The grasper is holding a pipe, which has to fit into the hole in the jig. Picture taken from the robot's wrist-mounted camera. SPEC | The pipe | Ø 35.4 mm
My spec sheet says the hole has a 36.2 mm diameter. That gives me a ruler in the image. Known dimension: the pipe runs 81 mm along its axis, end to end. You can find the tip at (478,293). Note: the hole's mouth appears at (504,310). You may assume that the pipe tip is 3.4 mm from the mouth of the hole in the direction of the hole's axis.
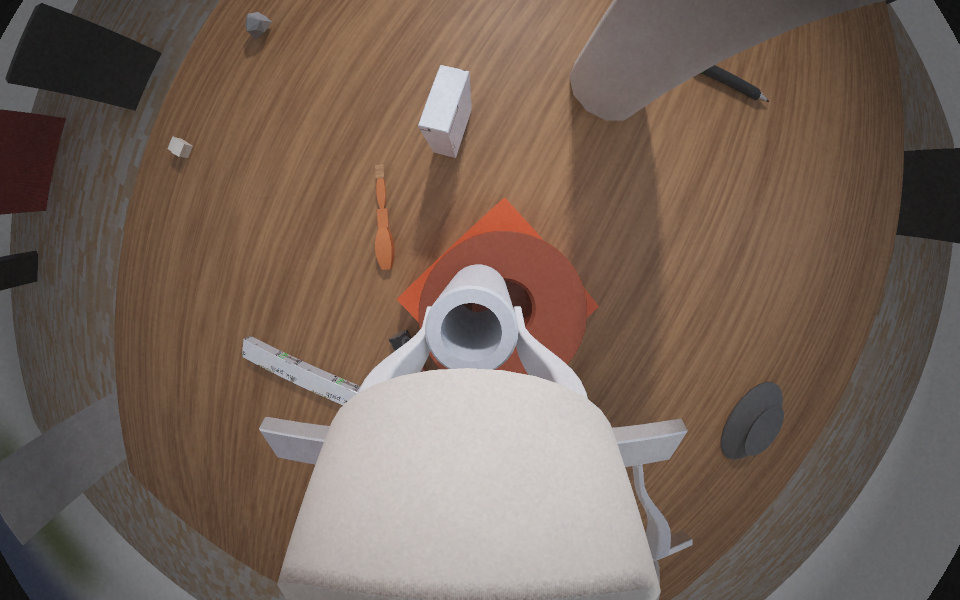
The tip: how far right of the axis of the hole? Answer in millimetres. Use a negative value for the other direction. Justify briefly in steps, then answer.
Tip at (478,293), hole at (504,310)
Gap along the axis ≈ 3.4 mm
Pushed straight in, it lands at (478,292)
Its miss has a component of 26.0 px left
Scale that way ≈ 1.62 px/mm
Offset = 26.0 / 1.62 = 16.0 mm
Answer: -16.0

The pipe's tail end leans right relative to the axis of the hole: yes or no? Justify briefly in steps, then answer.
Tip at (478,293)
50 mm back along its center line: (474,313)
If it were straight, that would be at (478,313)
The difference has a component of 3.4 px left
At about 2.17 px/mm, that's 3.4 / 2.17 = 1.6 mm
Its tail end leans asin(1.6 / 50) = 2° that way, so its tip points right
Answer: no

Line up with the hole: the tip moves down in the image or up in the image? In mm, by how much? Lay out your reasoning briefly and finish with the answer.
Tip at (478,293), hole at (504,310)
Gap along the axis ≈ 3.4 mm
Pushed straight in, it lands at (478,292)
Its miss has a component of 17.6 px up in the image
Scale that way ≈ 1.58 px/mm
Offset = 17.6 / 1.58 = 11.1 mm
Answer: down, 11.1 mm
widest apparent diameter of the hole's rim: 58 px
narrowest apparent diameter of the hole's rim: 56 px
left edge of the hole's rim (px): (475,310)
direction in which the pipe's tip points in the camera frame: [0.03, -0.19, 0.98]
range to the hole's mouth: 21.1 cm
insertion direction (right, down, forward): [0.00, -0.19, 0.98]
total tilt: 2 degrees
